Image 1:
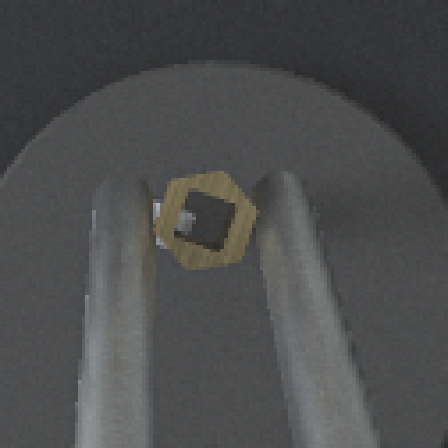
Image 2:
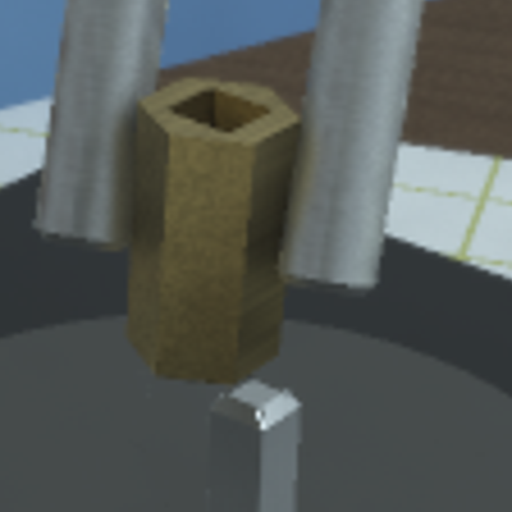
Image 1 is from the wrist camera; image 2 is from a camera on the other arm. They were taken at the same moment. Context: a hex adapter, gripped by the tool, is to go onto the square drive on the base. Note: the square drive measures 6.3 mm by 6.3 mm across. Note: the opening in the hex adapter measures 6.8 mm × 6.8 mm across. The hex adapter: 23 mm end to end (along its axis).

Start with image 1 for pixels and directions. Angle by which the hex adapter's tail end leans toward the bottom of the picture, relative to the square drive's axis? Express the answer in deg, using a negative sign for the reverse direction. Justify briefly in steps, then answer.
Leading end at [202, 215]
20 mm back along its center line: [204, 219]
If it were straight, that would be at [210, 220]
The difference has a component of 0.7 px toward the top of the picture
At about 7.5 px/mm, that's 0.7 / 7.5 = 0.1 mm
Its tail end leans asin(0.1 / 20) = 0° that way
Final answer: 0

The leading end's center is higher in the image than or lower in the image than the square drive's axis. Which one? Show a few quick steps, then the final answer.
Leading end at [202, 215], square drive at [169, 228]
Gap along the axis ≈ 5.0 mm
Pushed straight on, it lands at [200, 214]
Its miss has a component of 14.1 px toward the top of the picture
Scale that way ≈ 6.53 px/mm
Offset = 14.1 / 6.53 = 2.2 mm
Final answer: higher

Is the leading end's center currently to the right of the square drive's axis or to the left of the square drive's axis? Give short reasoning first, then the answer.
Leading end at [202, 215], square drive at [169, 228]
Gap along the axis ≈ 5.0 mm
Pushed straight on, it lands at [200, 214]
Its miss has a component of 30.5 px right
Scale that way ≈ 6.53 px/mm
Offset = 30.5 / 6.53 = 4.7 mm
Final answer: right
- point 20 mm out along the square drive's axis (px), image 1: [174, 234]
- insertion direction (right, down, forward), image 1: [0.01, 0.00, 1.00]
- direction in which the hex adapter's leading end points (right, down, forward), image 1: [0.05, 0.01, 1.00]
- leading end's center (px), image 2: [202, 349]
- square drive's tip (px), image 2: [255, 393]
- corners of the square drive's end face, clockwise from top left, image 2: [216, 395], [250, 373], [294, 392], [261, 414]
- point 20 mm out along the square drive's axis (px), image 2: [265, 196]
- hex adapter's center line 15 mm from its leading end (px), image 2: [213, 200]
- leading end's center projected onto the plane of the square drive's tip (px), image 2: [200, 396]

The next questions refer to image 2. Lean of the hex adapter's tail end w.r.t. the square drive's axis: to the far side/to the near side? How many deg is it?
near side, 1°
